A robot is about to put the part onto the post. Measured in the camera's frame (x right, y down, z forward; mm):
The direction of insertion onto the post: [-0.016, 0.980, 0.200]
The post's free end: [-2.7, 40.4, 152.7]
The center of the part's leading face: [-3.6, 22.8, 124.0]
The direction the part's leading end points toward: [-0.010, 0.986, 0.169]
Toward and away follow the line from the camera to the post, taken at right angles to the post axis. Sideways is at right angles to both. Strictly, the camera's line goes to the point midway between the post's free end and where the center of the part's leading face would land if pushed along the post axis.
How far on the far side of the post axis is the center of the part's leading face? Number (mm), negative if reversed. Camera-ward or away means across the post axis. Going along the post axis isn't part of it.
-25
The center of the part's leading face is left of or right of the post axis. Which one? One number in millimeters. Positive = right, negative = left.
-2
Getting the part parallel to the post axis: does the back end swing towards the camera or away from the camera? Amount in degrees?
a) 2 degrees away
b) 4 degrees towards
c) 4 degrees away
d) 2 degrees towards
d
